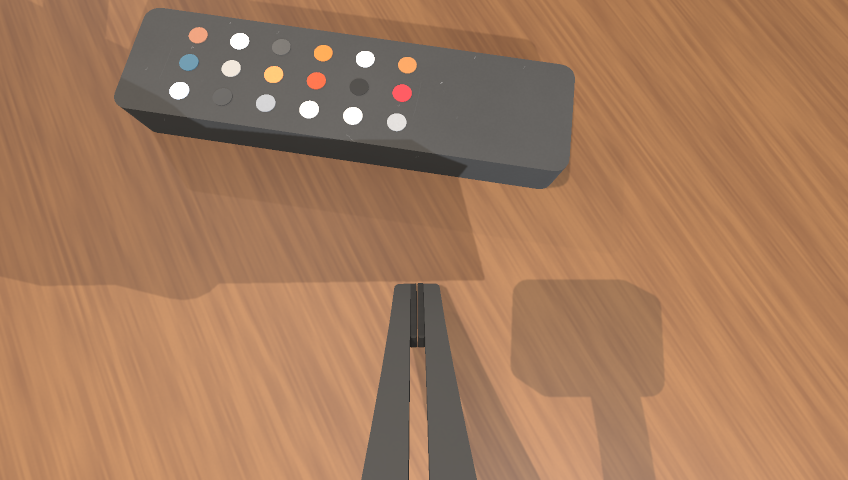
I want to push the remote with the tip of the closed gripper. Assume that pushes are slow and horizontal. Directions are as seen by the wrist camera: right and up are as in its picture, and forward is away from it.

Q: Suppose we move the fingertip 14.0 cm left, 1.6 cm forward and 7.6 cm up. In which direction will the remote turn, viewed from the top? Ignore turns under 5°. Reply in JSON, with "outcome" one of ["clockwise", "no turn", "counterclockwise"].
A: {"outcome": "no turn"}

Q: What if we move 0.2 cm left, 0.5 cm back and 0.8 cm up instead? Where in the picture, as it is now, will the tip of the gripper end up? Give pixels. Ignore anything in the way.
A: (409, 266)

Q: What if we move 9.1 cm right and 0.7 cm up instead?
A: (673, 268)

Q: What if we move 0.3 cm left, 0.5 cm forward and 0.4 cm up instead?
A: (407, 275)

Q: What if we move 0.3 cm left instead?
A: (407, 288)

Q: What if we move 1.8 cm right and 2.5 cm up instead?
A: (467, 218)

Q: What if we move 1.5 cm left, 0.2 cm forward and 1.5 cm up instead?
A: (374, 246)
